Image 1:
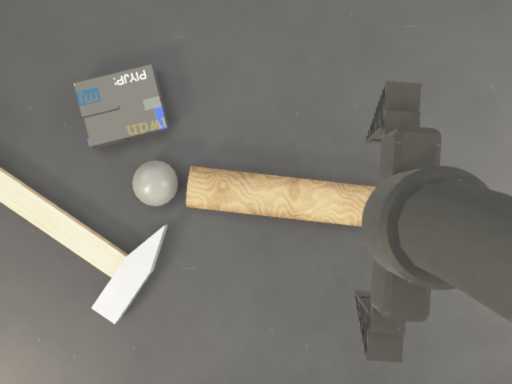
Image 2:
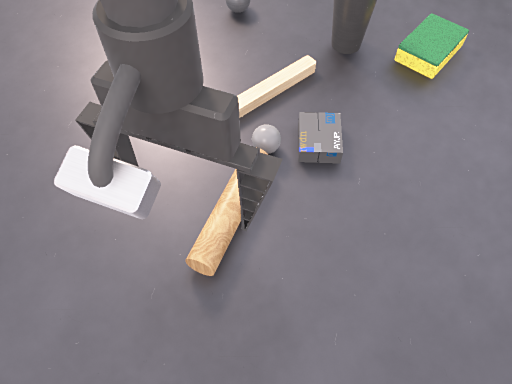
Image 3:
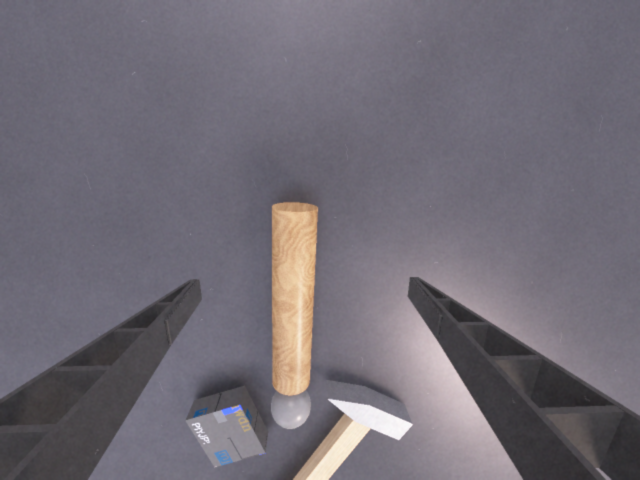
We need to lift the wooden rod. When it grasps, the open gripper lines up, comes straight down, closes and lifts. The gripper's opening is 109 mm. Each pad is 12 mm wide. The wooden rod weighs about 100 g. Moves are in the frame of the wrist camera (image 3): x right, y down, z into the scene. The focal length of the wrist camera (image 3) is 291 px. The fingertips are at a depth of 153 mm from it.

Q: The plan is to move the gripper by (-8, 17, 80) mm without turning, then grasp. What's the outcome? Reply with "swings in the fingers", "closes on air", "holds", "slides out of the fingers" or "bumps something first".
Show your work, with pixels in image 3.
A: Open fingertips: (232, 293) and (368, 291)
Their height above the table: 32 mm
Way in: clear.
The fingers overlap it by 3 mm from their tips.
They meet a corner or a slope.
That's too steep for friction to hold.
Answer: slides out of the fingers

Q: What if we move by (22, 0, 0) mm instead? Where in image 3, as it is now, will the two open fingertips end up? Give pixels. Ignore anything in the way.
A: (242, 289) and (448, 286)

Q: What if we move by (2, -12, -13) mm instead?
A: (193, 267) and (420, 265)

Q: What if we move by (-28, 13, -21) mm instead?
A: (118, 327) and (361, 322)

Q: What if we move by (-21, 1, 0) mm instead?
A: (159, 291) and (368, 289)

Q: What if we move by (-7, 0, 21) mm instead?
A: (202, 283) and (385, 281)

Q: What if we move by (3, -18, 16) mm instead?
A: (217, 252) and (404, 251)
